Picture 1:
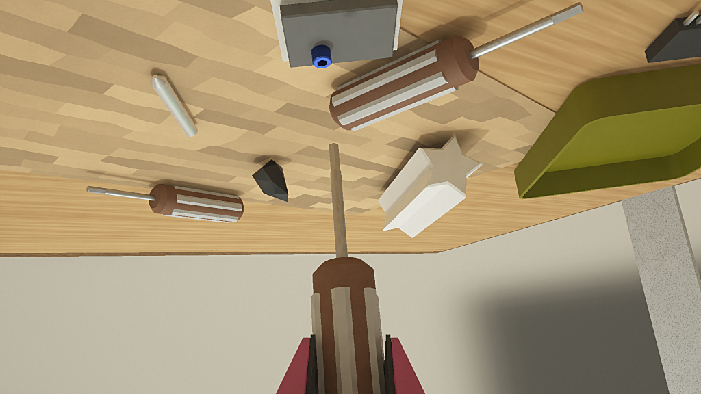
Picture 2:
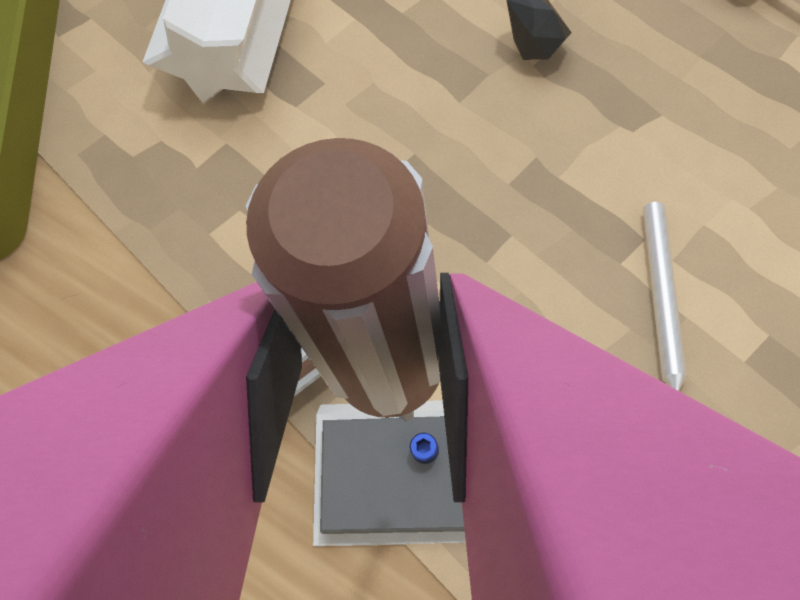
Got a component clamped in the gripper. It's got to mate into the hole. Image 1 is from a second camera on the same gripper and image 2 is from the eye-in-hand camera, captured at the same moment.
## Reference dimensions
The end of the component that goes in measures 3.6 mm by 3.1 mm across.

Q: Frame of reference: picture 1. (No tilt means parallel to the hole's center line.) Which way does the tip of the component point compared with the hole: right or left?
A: Right

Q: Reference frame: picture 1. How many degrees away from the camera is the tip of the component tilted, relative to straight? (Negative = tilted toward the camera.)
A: 2°

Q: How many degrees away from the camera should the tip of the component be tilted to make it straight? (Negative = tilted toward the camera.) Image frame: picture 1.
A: -2°
